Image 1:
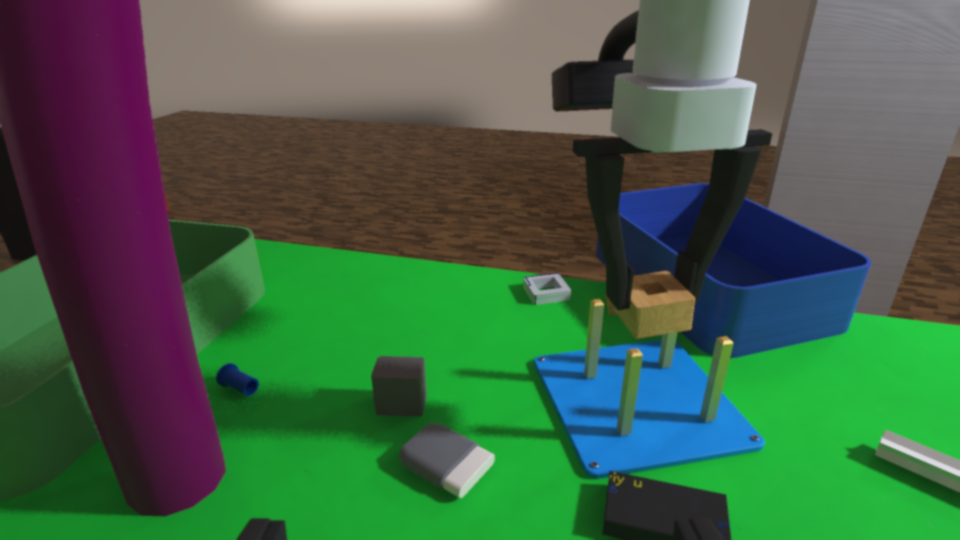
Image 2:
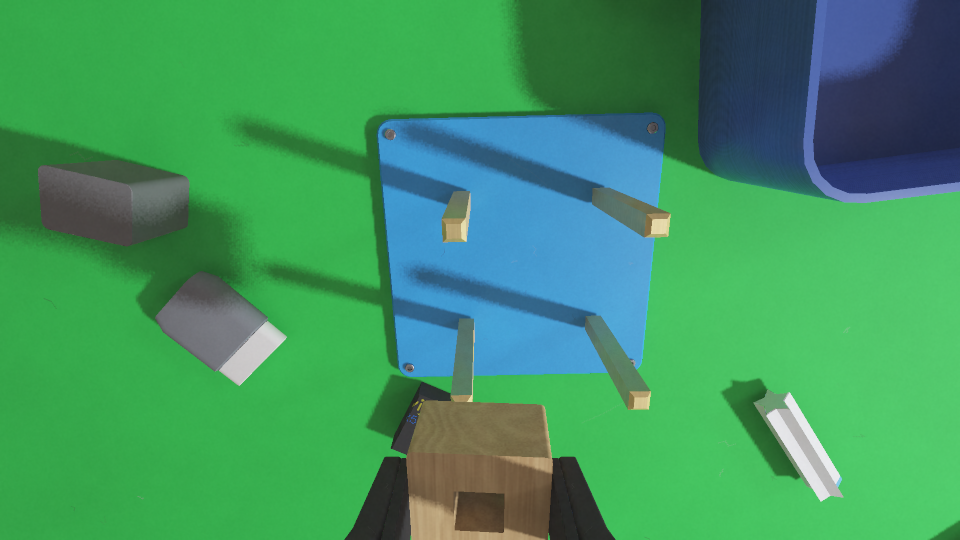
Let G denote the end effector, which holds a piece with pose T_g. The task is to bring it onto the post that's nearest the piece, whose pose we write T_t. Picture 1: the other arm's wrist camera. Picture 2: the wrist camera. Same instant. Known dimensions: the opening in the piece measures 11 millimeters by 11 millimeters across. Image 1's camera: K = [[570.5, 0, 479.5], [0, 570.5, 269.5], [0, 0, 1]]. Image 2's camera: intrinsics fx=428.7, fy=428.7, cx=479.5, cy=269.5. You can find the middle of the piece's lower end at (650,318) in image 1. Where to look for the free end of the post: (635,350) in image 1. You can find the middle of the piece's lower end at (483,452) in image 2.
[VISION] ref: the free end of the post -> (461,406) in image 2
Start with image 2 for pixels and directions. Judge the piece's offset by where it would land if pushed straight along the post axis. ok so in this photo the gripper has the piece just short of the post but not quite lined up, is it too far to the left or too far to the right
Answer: too far to the right

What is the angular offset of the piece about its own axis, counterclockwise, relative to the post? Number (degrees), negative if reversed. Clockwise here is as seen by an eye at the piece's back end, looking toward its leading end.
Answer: -1

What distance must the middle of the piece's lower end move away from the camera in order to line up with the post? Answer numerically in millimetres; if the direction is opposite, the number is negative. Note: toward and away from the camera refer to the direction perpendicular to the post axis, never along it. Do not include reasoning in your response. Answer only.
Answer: 0

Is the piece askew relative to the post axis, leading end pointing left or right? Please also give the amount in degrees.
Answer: right, 3 degrees

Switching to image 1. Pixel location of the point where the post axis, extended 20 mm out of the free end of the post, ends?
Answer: (639,319)

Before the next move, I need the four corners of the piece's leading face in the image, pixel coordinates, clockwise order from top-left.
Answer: (612,308), (664,299), (692,329), (635,339)

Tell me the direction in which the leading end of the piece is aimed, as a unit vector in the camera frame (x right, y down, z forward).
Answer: [0.07, 0.88, 0.47]

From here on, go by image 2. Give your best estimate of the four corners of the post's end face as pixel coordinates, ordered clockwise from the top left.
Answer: (454,401), (467,400), (468,412), (455,412)

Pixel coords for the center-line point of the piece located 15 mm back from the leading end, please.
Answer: (479,499)

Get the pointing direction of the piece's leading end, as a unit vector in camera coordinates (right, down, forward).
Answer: [0.06, -0.31, 0.95]

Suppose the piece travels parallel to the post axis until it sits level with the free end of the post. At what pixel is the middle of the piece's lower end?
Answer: (482,406)

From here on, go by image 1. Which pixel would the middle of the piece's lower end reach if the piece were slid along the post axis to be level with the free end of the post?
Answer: (646,349)
